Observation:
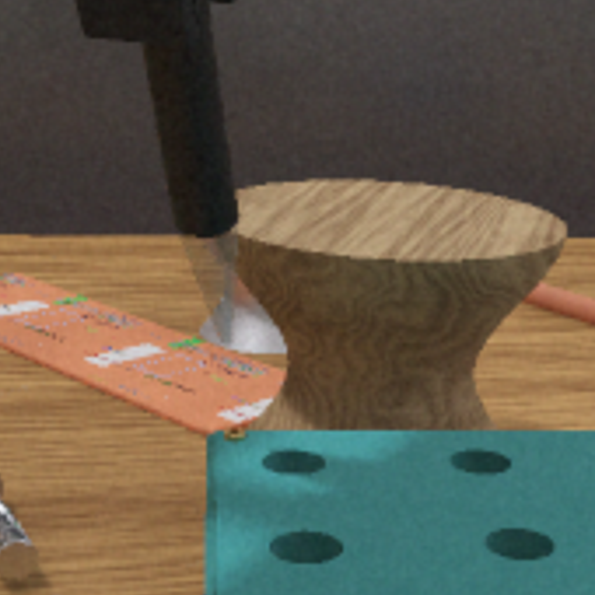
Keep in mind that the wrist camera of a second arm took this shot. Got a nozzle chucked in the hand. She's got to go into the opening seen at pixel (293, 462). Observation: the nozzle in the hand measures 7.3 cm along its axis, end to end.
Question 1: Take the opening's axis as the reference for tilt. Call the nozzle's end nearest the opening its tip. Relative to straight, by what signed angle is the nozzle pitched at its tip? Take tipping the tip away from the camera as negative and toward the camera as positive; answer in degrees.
-18°

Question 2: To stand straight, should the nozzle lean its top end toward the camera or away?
away

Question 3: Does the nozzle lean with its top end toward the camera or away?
toward

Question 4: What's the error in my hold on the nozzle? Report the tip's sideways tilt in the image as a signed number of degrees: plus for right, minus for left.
7°

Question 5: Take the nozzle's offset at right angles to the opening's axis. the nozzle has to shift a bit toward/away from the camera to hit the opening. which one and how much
toward, 5.0 mm

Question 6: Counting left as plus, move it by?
-12.5 mm

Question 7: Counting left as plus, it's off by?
12.5 mm

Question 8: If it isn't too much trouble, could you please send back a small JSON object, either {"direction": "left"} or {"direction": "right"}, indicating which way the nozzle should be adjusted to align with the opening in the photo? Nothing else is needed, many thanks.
{"direction": "right"}
